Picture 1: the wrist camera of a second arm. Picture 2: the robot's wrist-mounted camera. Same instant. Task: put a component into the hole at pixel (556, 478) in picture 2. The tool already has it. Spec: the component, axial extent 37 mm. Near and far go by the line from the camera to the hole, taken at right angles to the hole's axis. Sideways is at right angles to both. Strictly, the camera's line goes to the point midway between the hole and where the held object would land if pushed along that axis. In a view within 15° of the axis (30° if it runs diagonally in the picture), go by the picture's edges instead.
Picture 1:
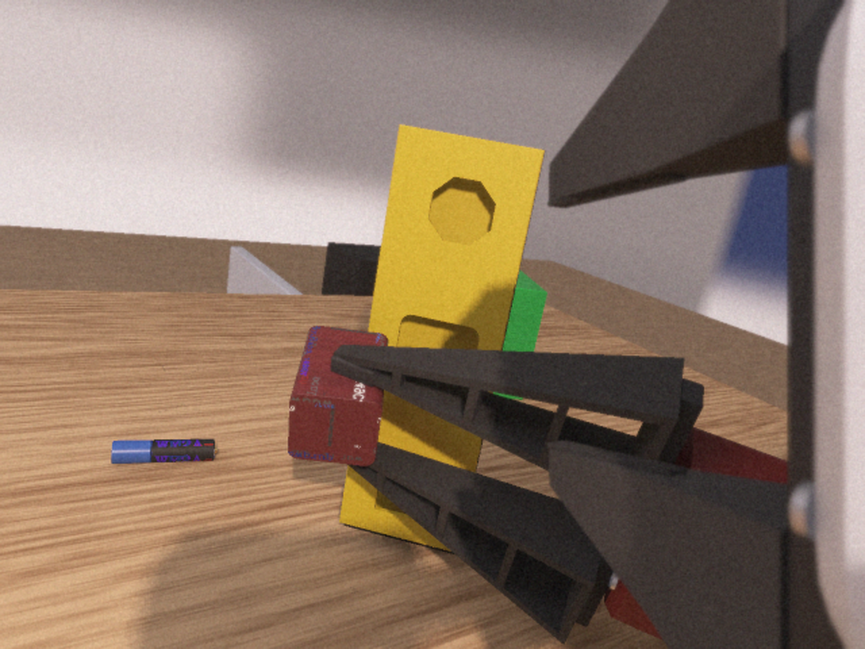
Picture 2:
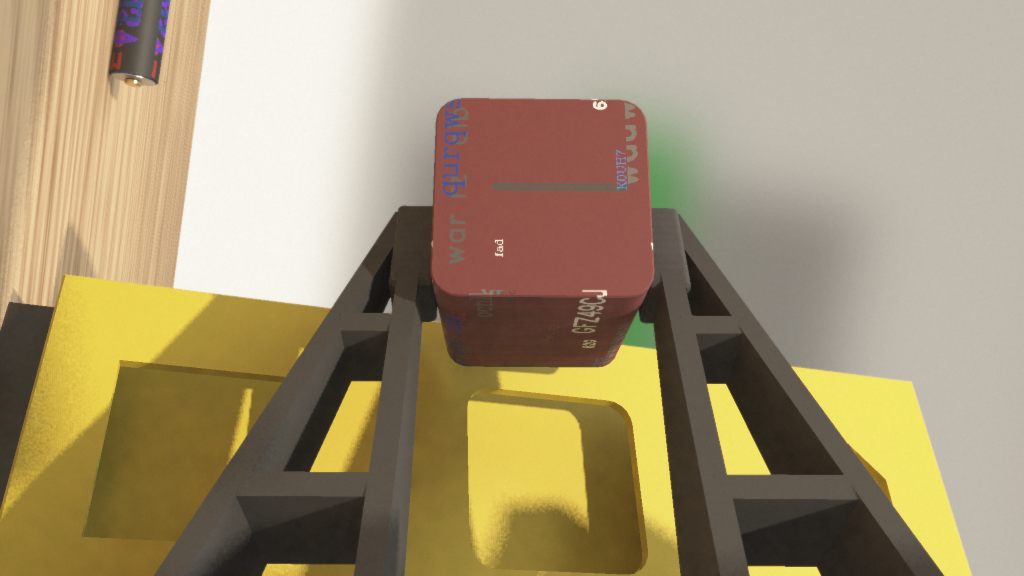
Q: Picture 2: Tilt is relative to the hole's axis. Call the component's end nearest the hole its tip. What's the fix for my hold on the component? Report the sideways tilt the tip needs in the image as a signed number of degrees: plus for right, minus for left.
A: -6°
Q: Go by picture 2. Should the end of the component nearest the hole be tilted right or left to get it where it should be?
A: left
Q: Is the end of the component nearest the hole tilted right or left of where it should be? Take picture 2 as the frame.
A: right
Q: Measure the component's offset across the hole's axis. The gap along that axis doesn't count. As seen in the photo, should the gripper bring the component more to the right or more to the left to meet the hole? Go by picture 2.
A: It should bring it more to the right.
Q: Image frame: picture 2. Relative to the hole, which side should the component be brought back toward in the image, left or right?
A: Right
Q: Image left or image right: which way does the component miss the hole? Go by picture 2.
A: Image left
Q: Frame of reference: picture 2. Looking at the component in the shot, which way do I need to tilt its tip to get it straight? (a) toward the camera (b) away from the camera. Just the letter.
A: a
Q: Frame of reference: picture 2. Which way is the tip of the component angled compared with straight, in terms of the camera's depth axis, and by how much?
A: Away from the camera, 21°
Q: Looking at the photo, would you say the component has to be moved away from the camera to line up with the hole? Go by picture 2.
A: No
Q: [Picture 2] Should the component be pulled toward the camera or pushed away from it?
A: pulled
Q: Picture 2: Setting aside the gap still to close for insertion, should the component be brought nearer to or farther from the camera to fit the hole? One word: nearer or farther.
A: nearer
